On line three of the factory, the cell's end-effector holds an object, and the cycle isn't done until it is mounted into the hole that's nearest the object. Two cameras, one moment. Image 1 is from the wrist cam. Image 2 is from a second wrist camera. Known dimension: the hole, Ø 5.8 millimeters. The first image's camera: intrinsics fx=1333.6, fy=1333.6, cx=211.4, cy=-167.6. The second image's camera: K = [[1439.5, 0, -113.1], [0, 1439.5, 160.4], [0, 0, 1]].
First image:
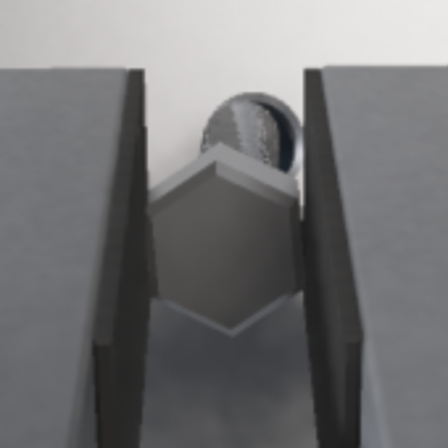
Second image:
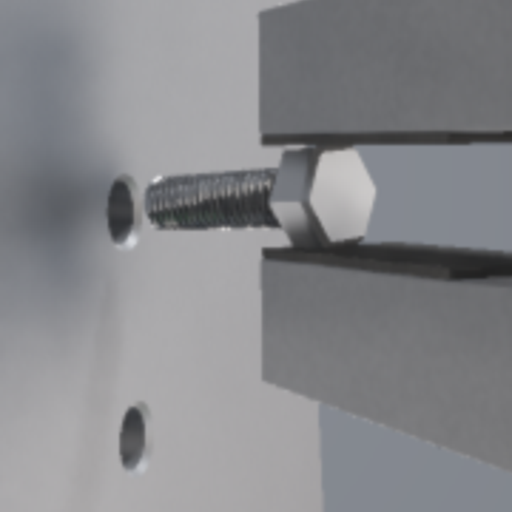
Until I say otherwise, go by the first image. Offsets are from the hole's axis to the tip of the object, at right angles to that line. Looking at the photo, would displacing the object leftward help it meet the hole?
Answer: No

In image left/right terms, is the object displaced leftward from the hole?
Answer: Yes

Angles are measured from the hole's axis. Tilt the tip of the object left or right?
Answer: Left

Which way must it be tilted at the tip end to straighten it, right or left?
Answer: left

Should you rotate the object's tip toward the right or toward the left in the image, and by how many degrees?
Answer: Toward the left, 3°

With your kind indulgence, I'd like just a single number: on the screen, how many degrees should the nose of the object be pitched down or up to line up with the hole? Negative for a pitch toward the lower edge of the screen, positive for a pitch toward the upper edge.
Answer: -20°

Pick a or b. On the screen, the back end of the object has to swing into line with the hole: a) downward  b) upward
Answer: b
